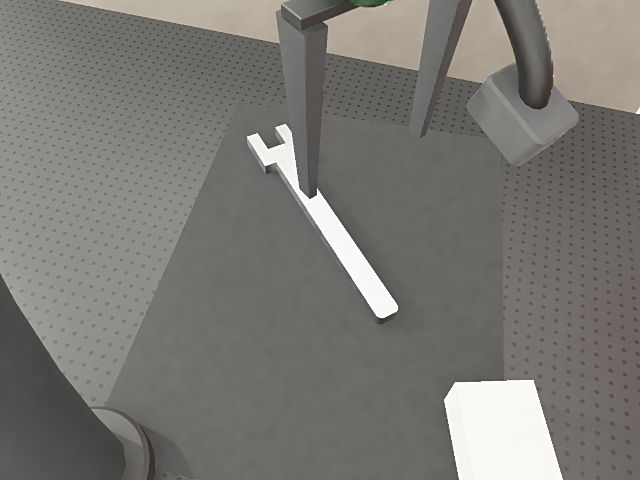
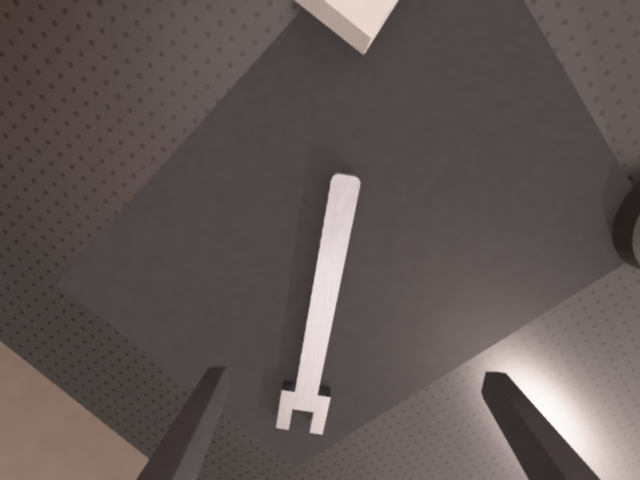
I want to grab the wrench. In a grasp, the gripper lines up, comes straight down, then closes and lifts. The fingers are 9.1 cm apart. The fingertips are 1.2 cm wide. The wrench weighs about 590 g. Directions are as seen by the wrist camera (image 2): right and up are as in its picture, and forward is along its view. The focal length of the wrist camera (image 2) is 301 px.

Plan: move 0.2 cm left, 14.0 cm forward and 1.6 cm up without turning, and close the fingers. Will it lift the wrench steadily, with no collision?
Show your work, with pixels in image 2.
Open fingertips: (277, 280) and (388, 281)
Their height above the table: 0.8 cm
Way in: clear.
The fingers overlap it by 0.5 cm from their tips.
Width at the pads: 2.3 cm
Once gripped, the pads press on it about 10° from head-on.
Weight: about 590 g
Center of mass: (317, 331), 5.2 cm horizontally from the middle of where it's gripped
That's more twist than the pads can resist.
Answer: No.

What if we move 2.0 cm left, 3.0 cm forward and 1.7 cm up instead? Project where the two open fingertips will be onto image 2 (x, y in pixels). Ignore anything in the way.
(205, 311) and (403, 313)

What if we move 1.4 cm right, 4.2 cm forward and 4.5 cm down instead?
(282, 428) and (465, 432)

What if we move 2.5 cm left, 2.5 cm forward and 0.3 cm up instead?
(189, 344) and (395, 347)

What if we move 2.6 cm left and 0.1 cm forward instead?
(158, 375) and (409, 380)
